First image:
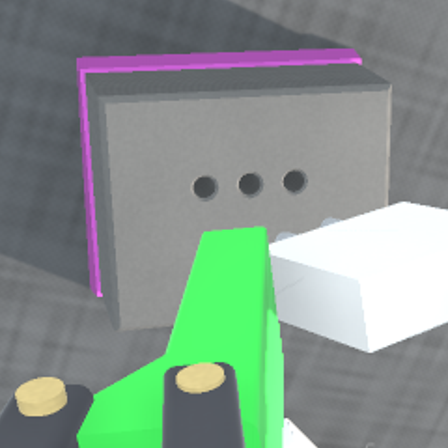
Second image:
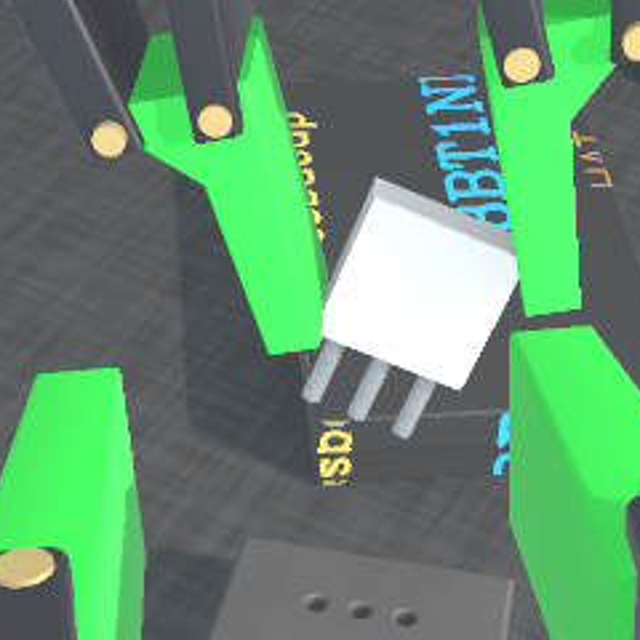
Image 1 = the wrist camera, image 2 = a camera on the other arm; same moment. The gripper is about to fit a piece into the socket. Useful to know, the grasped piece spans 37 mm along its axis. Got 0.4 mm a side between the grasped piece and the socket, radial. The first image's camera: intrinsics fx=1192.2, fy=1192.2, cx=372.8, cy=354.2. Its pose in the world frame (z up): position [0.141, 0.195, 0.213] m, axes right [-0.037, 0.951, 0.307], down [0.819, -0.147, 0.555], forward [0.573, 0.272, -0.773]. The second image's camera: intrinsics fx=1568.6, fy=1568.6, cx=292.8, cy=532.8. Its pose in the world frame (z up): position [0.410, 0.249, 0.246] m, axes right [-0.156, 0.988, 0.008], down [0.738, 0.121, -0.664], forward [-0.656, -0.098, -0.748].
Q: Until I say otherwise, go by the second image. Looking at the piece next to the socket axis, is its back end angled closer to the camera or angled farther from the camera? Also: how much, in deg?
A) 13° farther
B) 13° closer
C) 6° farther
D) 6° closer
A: C
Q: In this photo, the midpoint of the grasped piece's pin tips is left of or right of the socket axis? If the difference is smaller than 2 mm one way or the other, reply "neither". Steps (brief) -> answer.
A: Tip at x=355, y=415, socket at x=360, y=609
Gap along the axis ≈ 39.0 mm
Pushed straight in, it lands at x=340, y=596
Its miss has a component of 20.8 px left
Scale that way ≈ 5.63 px/mm
Offset = 20.8 / 5.63 = 3.7 mm
Final answer: Left
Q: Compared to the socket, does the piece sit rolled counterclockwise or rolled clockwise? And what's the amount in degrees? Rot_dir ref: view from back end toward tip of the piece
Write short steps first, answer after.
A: Across its tip, its midline runs from x=302, y=394 to x=408, y=435
Matched to the socket, that would run from x=303, y=391 to x=408, y=438
So it's rolled about 7° counterclockwise
Final answer: Counterclockwise, 7°
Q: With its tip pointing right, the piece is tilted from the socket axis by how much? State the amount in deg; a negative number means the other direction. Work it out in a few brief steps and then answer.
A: Tip at x=355, y=415
30 mm back along its center line: x=433, y=256
If it were straight, that would be at x=369, y=250
The difference has a component of 64.0 px right
At about 6.56 px/mm, that's 64.0 / 6.56 = 9.8 mm
Its back end leans asin(9.8 / 30) = 19° that way, so its tip points left
Final answer: -19
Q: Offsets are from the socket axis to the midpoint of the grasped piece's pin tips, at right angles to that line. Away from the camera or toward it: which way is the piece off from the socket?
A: away
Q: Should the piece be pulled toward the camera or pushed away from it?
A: pulled
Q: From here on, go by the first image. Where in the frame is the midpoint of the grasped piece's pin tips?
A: x=284, y=242
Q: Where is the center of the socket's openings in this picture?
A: x=250, y=184
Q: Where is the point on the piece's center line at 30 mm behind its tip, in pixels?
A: x=413, y=277
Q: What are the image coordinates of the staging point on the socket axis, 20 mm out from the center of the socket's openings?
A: x=278, y=218
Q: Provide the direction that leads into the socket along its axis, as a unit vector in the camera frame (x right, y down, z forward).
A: [-0.32, -0.39, 0.86]
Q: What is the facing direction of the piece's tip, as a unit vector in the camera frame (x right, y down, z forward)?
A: [-0.60, -0.22, 0.77]
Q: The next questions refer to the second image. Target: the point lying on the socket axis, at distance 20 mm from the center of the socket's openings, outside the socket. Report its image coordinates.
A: x=369, y=520
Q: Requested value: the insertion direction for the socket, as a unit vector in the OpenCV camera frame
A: [-0.04, 0.79, 0.62]
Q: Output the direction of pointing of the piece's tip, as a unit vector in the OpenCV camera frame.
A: [-0.37, 0.77, 0.52]
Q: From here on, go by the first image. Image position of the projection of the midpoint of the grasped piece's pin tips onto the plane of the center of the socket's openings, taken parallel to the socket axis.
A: x=227, y=171
